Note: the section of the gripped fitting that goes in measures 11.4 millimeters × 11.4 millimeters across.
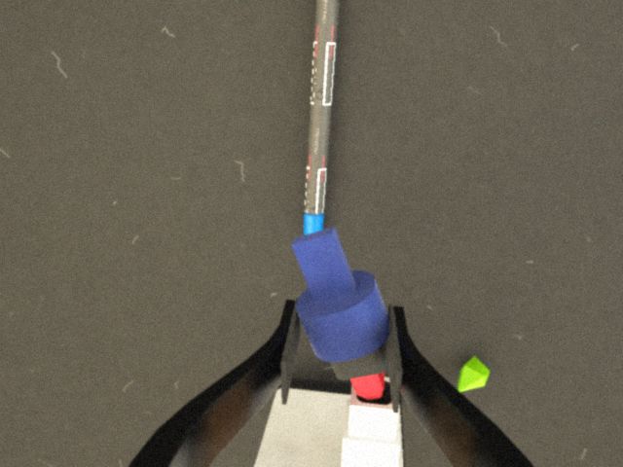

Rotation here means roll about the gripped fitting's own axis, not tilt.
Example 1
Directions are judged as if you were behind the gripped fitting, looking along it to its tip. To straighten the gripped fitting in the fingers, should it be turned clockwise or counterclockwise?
Counterclockwise

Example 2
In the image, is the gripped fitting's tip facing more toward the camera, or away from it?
Away
